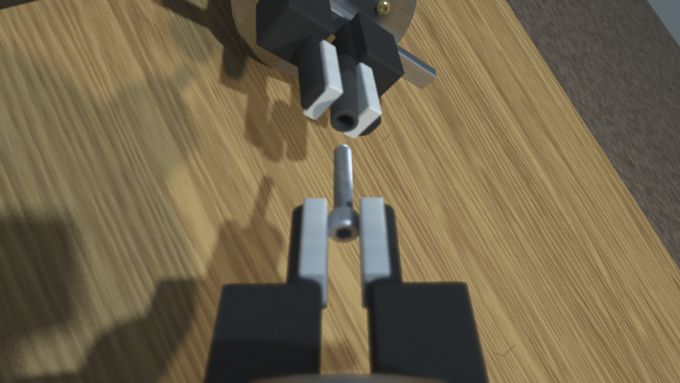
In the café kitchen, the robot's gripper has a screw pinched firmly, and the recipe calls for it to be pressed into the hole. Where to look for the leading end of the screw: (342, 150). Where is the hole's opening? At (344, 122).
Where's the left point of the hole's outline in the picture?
(334, 122)

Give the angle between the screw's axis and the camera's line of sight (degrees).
39.2°

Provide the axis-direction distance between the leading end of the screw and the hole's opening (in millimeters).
10.2 mm

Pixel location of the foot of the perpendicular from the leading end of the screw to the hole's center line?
(345, 146)

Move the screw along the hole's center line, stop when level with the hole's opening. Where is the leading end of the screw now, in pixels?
(342, 126)

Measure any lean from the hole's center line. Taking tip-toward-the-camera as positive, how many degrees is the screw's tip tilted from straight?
-4.0 degrees

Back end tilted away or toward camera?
toward

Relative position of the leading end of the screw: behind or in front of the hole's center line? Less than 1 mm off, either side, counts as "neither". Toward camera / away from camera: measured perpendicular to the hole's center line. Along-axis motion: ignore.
Behind

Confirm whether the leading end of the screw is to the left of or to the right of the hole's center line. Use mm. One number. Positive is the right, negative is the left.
-0.7
